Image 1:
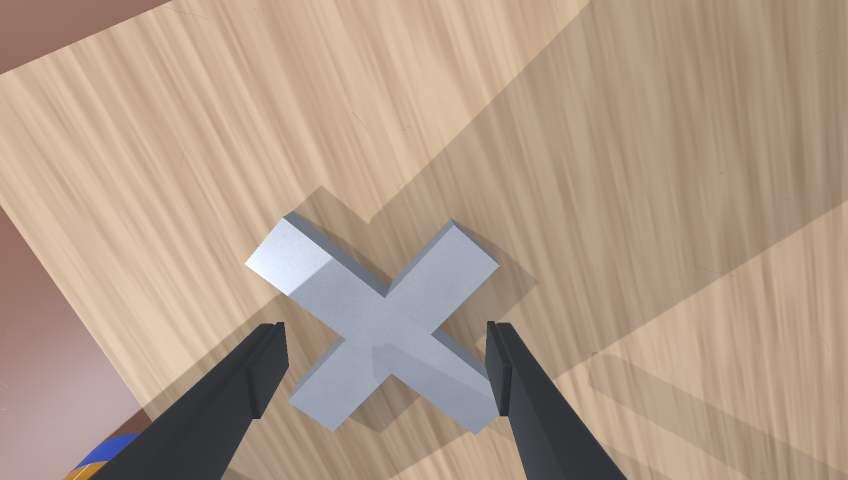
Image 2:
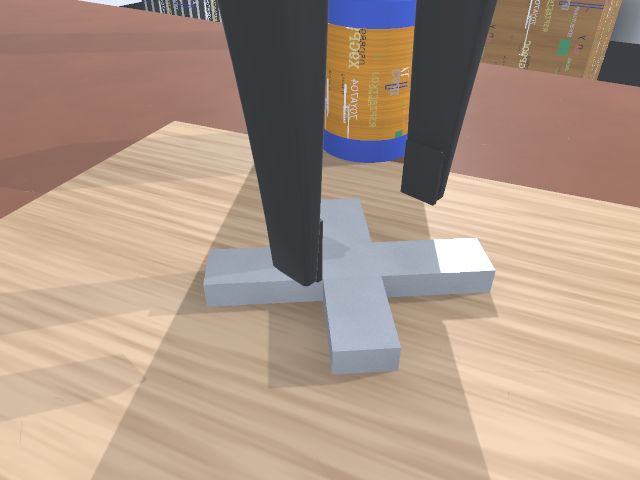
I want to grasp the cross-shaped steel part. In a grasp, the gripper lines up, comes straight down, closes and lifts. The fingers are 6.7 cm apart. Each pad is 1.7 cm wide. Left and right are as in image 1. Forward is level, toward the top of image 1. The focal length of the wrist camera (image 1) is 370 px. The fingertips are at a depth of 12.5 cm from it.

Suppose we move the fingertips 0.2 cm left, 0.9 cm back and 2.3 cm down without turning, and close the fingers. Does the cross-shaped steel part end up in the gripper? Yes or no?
Yes

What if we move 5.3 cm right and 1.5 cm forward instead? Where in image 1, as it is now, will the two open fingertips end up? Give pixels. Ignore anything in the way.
[444, 302] and [646, 301]
